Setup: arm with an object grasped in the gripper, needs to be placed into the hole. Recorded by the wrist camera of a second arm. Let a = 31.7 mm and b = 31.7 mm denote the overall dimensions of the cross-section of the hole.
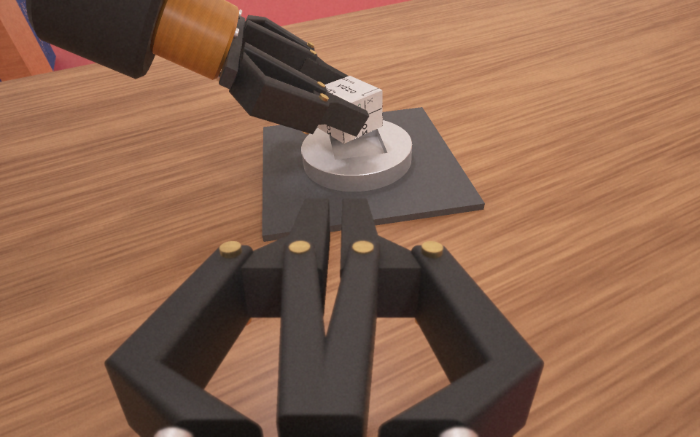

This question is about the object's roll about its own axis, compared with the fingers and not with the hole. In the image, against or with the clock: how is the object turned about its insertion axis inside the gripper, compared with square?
against the clock

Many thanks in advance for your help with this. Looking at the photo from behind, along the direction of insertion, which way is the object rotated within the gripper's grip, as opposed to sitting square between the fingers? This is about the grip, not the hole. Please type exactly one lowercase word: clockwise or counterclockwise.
counterclockwise

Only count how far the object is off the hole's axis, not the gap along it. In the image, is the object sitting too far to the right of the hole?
No

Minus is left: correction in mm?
4.8 mm

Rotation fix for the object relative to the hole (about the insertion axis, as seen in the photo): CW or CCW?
CW

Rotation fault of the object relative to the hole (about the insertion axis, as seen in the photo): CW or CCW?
CCW

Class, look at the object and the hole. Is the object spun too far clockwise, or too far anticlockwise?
anticlockwise

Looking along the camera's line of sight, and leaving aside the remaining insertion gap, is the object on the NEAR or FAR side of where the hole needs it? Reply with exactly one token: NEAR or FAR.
FAR

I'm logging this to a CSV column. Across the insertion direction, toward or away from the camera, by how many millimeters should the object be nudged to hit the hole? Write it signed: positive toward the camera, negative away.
5.3

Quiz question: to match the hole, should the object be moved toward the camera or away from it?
Toward it
